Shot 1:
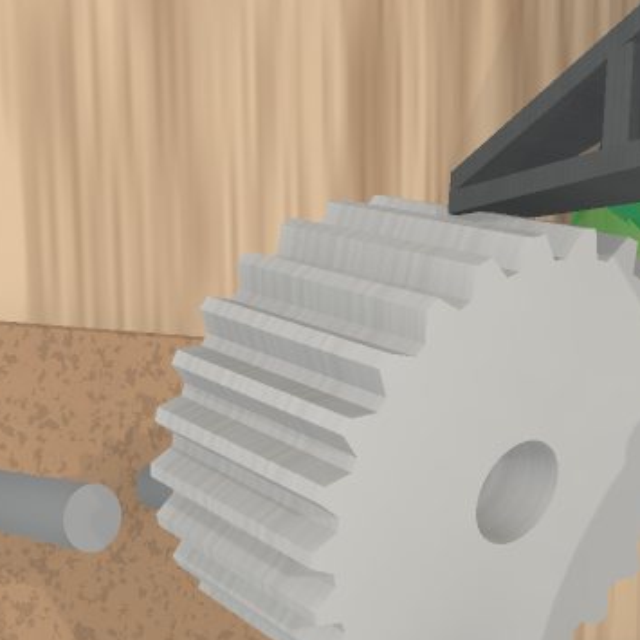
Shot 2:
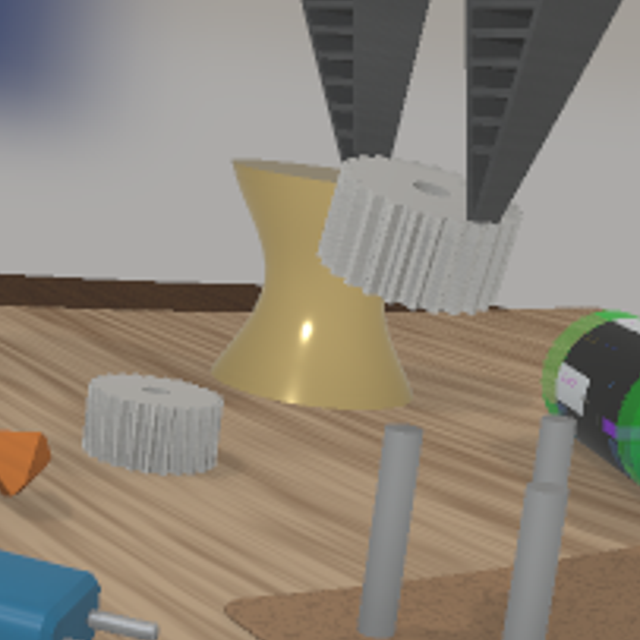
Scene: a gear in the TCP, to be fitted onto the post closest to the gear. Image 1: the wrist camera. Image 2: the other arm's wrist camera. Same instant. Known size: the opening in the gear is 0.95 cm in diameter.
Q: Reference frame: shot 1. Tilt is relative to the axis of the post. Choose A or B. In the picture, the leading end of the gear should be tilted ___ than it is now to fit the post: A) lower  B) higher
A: A

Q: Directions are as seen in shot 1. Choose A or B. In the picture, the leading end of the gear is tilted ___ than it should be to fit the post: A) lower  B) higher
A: B

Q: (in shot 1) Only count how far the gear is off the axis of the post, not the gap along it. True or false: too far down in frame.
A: False

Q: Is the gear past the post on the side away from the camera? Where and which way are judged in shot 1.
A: Yes
